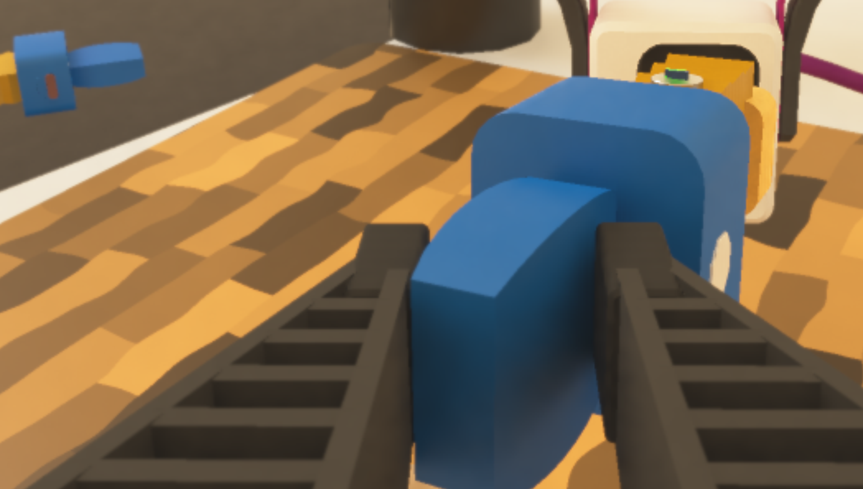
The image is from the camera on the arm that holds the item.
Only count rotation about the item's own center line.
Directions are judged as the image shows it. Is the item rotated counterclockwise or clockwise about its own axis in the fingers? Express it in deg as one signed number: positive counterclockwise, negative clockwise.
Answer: -1
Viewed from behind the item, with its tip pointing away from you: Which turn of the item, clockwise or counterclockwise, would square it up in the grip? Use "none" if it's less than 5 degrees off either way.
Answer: none
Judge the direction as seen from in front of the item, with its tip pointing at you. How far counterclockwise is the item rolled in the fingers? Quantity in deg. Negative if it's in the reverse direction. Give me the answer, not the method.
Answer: 1
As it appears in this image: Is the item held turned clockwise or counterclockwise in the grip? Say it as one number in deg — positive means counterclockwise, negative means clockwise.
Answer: -1
